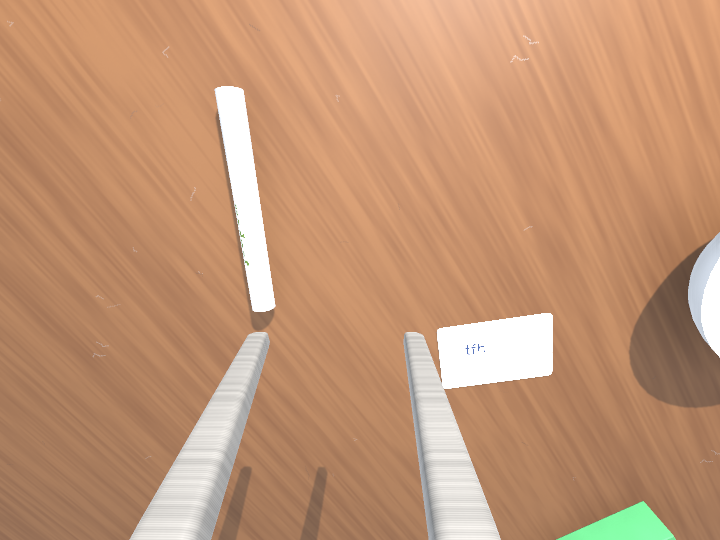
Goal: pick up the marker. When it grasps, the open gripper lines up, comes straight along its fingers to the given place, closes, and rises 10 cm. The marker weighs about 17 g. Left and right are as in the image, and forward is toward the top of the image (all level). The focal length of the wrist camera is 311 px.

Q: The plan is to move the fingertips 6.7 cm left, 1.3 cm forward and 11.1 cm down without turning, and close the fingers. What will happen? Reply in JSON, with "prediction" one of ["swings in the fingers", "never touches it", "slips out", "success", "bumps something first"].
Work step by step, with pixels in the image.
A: Open fingertips: (217, 241) and (286, 241)
Their height above the table: 0.5 cm
Way in: clear.
The fingers overlap it by 1.3 cm from their tips.
Width at the pads: 1.5 cm
Once gripped, the pads press on it head-on.
Weight: about 17 g
Center of mass: (248, 208)
The pads can hold that.
Answer: {"prediction": "success"}

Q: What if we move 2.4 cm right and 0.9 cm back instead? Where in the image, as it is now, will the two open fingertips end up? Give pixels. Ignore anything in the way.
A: (336, 360) and (469, 360)

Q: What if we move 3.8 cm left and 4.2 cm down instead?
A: (217, 295) and (315, 295)

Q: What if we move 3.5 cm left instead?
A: (171, 337) and (305, 337)

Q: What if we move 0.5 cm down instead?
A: (272, 331) and (402, 331)
